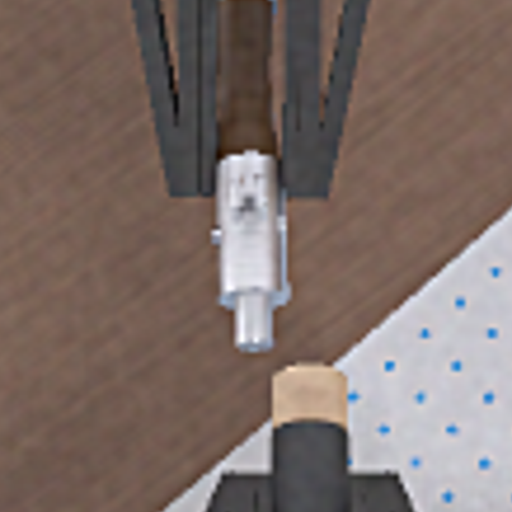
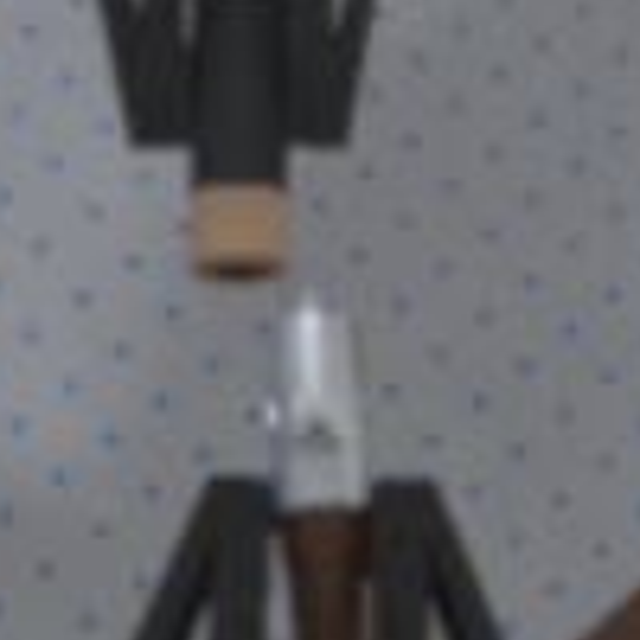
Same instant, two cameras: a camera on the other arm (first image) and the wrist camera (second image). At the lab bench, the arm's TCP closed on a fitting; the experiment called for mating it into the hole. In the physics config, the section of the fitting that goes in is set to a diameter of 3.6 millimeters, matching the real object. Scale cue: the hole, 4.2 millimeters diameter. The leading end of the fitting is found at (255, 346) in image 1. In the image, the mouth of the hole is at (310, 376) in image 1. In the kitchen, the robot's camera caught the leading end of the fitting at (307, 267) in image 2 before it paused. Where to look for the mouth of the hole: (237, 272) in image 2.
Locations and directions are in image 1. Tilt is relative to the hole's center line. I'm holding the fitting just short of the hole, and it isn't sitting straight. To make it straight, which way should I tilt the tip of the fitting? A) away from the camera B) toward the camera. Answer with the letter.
B
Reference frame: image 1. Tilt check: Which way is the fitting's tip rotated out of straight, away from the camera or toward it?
The tip is rotated 5° away from the camera.
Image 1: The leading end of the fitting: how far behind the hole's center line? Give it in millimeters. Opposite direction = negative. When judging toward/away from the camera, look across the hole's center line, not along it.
-5.0
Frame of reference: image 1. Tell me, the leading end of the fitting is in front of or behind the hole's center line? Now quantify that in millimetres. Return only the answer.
5.0 mm in front
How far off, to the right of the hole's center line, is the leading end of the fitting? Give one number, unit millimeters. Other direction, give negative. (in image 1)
-5.5
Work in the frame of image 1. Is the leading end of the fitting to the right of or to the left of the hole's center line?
Left
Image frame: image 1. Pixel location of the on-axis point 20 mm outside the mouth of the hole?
(310, 201)
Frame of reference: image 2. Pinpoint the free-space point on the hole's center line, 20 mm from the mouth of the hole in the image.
(236, 525)
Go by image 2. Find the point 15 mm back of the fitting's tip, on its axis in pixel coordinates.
(318, 458)
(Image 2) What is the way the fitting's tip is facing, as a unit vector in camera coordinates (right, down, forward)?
[-0.06, -0.85, 0.53]
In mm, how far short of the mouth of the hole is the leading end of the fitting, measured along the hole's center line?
1.3 mm
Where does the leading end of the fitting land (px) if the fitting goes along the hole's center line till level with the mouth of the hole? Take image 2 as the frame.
(307, 251)
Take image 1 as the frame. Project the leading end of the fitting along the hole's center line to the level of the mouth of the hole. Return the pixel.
(255, 357)
